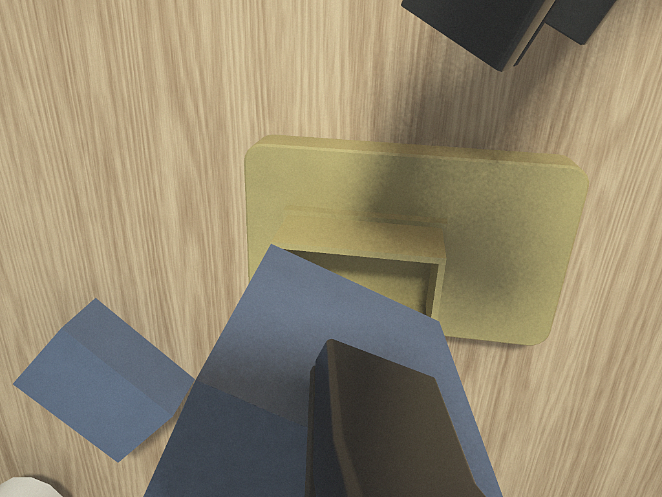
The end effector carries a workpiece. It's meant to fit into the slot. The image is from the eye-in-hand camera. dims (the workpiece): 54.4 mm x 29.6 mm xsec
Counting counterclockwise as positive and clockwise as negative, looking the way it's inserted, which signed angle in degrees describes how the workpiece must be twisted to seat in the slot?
23°
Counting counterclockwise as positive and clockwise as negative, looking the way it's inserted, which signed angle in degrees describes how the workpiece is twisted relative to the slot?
-23°
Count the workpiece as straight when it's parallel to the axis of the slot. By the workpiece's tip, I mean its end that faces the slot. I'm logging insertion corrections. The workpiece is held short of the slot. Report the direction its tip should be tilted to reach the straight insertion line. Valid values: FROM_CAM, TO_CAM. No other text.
TO_CAM
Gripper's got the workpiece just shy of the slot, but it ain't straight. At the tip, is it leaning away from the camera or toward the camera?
Away
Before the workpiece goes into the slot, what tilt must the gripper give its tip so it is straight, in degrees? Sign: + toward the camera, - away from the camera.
+8°
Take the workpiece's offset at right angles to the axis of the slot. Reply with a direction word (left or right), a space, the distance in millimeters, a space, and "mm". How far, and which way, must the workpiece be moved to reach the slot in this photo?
right 4.1 mm
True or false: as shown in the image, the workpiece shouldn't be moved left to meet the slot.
True
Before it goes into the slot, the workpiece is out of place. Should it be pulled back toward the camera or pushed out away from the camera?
Pushed out
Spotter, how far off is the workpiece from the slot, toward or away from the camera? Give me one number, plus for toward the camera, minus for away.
+10.2 mm
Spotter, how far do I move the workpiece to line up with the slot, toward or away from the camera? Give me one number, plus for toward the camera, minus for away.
-10.2 mm
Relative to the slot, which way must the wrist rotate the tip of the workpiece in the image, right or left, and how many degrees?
Right, 4 degrees
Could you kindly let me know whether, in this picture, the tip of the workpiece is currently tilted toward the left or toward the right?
The tip is tilted toward the left.
